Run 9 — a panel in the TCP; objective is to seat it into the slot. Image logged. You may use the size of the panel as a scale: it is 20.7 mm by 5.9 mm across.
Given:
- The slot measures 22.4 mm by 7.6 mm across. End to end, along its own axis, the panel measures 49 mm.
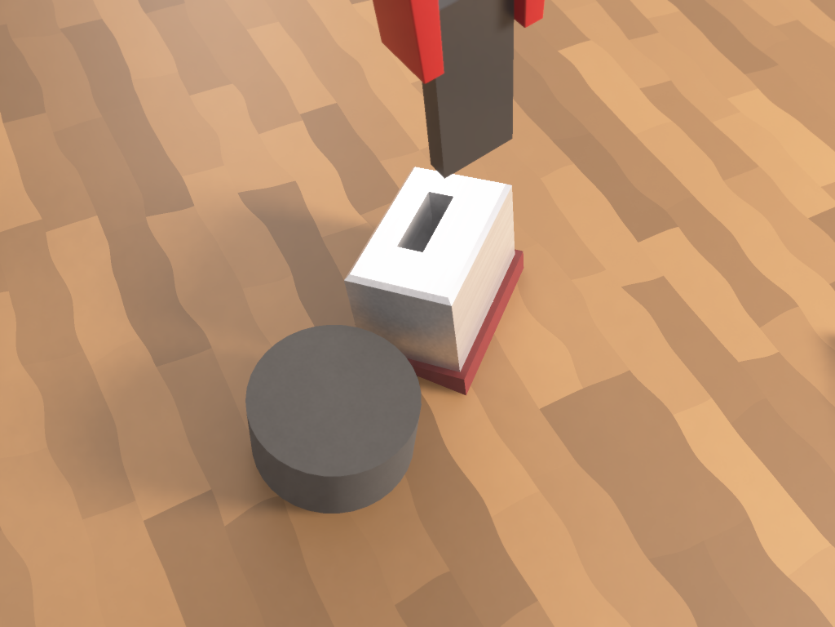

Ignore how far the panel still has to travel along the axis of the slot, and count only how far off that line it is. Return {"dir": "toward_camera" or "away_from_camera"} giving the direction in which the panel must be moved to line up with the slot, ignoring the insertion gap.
{"dir": "away_from_camera"}
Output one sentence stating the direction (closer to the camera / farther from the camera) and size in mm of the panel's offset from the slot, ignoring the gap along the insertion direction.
The panel is 2.2 mm closer to the camera.
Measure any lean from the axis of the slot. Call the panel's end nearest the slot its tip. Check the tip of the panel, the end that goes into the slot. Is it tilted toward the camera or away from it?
Away from it
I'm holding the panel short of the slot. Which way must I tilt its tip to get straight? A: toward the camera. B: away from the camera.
A
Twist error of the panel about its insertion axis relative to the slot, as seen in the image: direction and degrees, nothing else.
clockwise 34°
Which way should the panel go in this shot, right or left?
It should go left.
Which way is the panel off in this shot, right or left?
It's off to the right.
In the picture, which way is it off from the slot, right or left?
right
